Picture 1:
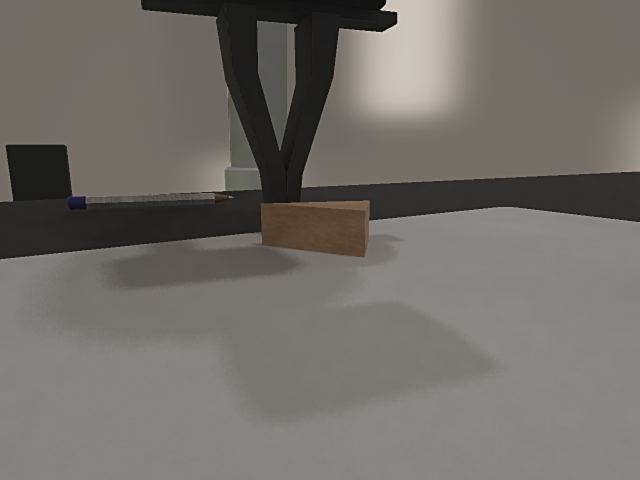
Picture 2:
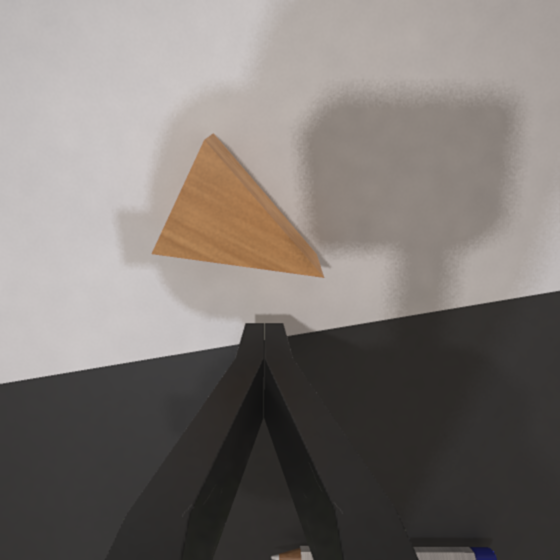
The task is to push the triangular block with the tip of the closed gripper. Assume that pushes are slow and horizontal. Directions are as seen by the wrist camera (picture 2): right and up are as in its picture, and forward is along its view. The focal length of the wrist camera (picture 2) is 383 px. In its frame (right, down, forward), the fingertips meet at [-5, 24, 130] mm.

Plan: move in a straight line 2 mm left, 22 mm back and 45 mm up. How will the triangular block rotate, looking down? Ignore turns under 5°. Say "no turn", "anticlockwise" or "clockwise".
anticlockwise
